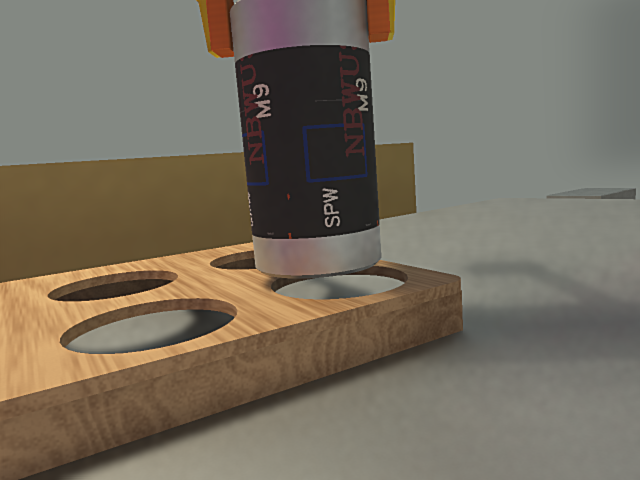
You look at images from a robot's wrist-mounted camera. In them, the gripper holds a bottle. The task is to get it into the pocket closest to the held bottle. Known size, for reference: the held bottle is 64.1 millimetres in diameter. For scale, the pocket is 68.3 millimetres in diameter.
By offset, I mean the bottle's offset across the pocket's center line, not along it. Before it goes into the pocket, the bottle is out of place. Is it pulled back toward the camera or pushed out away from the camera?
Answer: Pushed out
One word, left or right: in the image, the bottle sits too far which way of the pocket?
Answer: left
